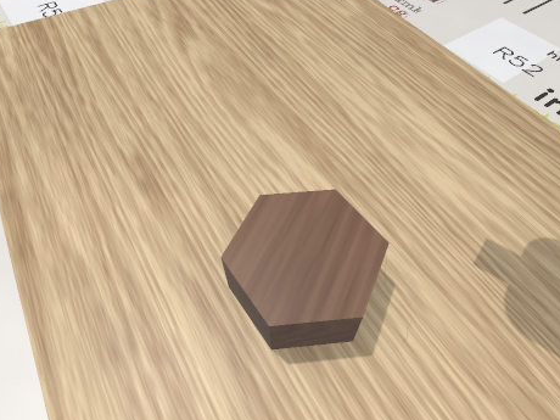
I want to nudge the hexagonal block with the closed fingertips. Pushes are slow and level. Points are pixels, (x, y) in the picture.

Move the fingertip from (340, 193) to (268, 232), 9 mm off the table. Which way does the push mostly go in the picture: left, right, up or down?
left

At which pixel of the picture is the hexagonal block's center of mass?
(305, 266)

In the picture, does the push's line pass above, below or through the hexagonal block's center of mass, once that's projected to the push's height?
Above it

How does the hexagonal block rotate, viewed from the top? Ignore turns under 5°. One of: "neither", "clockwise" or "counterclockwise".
counterclockwise
